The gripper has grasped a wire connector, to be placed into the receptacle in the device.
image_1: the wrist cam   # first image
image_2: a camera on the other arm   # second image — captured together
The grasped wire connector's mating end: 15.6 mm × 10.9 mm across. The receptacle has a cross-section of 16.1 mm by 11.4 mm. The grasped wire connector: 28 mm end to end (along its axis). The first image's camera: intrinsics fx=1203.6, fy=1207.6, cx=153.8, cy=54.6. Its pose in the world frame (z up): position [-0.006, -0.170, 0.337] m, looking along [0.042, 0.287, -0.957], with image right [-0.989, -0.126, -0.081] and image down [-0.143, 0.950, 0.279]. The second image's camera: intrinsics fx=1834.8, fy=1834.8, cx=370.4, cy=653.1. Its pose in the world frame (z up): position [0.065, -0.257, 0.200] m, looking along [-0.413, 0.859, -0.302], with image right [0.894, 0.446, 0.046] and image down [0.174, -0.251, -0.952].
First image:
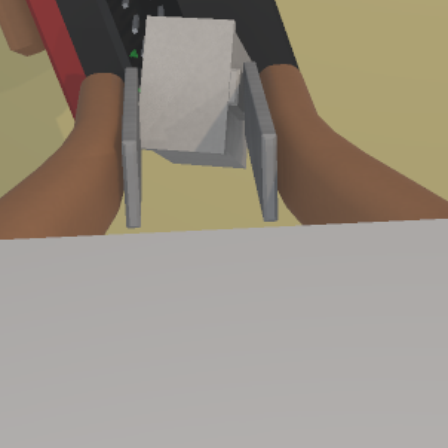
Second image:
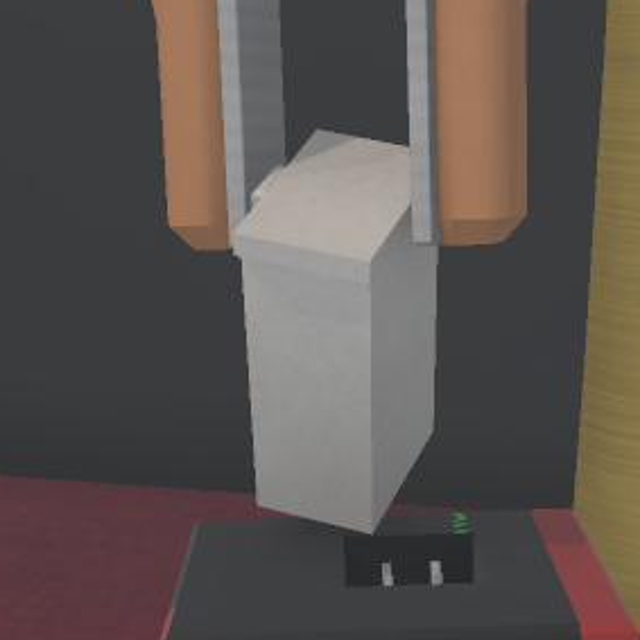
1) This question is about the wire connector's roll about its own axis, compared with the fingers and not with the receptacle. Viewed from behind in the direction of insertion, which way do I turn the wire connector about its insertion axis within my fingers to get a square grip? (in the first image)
Anticlockwise
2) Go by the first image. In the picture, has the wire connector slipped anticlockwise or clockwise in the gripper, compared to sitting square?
clockwise
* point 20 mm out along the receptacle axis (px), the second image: (406, 318)
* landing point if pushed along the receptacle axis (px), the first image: (212, 105)
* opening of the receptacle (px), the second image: (412, 558)
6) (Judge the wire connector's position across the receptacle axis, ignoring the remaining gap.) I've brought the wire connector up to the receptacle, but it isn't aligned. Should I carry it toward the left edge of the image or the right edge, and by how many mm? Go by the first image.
The left edge, 9.5 mm
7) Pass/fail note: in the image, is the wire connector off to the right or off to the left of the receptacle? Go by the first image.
Off to the right
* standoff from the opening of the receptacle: 4.6 mm
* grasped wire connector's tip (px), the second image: (347, 469)
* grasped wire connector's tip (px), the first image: (213, 114)
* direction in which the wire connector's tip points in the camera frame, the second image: [0.01, 0.71, 0.70]
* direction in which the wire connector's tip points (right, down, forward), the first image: [0.18, 0.18, 0.97]
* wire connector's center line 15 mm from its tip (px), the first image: (199, 99)
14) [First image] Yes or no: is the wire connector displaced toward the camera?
No
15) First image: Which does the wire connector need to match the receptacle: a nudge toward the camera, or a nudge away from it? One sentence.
It needs a nudge toward the camera.
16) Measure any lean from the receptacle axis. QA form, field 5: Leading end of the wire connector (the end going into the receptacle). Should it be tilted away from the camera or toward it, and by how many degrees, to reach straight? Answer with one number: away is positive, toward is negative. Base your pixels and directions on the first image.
-26°
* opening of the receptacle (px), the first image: (147, 28)
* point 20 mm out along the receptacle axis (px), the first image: (145, 62)
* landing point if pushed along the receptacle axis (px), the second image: (349, 518)
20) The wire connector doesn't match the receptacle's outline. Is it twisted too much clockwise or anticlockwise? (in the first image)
clockwise
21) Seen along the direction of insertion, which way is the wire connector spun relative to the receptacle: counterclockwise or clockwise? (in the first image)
It's spun clockwise.
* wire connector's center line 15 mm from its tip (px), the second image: (344, 331)
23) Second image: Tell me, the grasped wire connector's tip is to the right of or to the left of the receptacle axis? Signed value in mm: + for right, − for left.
-5.4
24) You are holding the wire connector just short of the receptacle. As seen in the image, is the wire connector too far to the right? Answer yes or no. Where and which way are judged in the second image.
No
